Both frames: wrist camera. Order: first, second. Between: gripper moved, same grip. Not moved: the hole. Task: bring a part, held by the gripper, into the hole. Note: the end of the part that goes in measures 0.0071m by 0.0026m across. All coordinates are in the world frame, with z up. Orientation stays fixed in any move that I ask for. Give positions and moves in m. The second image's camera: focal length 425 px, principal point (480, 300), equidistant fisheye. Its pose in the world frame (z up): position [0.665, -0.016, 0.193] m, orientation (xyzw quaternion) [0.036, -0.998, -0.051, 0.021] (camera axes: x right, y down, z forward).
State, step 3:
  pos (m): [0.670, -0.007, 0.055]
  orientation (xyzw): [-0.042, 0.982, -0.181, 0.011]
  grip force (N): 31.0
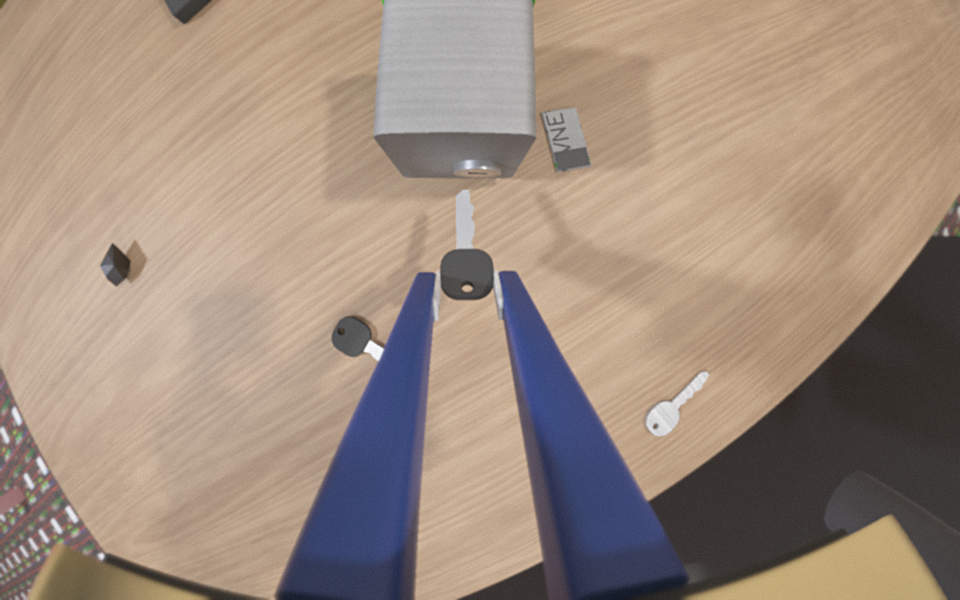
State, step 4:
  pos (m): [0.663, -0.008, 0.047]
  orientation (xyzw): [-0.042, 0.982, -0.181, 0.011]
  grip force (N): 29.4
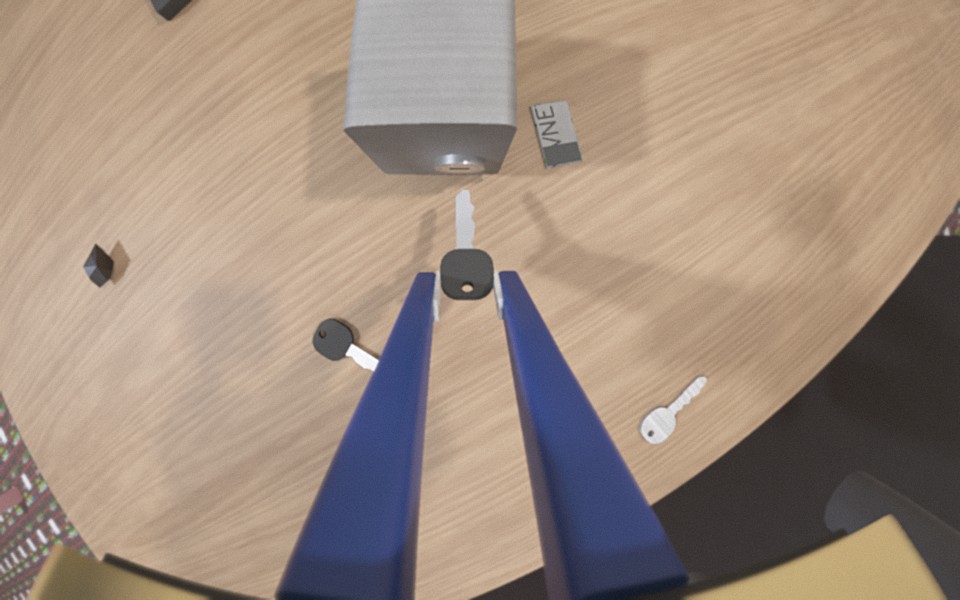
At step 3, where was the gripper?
[0.670, -0.007, 0.055]
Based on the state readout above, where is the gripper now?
[0.663, -0.008, 0.047]
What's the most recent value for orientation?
[-0.042, 0.982, -0.181, 0.011]
